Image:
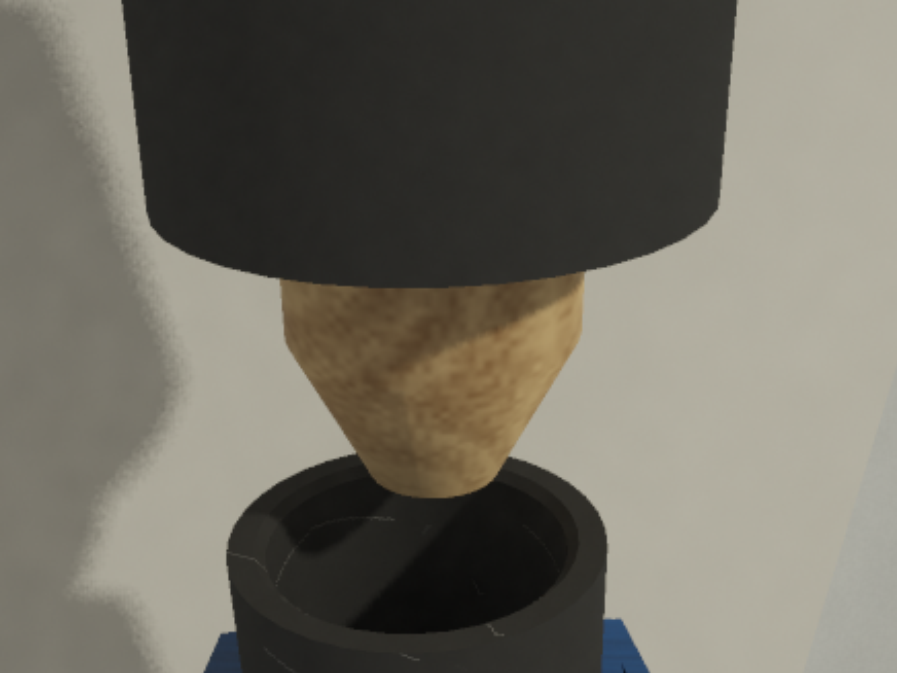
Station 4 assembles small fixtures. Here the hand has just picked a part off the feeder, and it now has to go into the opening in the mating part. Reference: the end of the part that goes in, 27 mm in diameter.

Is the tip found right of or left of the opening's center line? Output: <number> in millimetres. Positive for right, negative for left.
2.1
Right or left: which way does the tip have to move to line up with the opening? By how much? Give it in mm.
left, 2.1 mm
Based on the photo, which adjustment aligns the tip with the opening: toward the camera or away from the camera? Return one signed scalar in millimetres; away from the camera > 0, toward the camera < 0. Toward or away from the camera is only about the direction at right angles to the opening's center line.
-5.3
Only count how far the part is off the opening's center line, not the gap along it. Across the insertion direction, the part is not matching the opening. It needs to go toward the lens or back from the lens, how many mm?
Toward the lens, 5.3 mm.
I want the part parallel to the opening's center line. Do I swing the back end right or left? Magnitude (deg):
left, 1 deg
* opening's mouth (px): [415, 535]
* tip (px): [434, 465]
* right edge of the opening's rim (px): [566, 530]
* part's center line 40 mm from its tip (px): [427, 31]
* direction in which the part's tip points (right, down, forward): [0.04, 0.86, 0.50]
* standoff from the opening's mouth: 4.6 mm
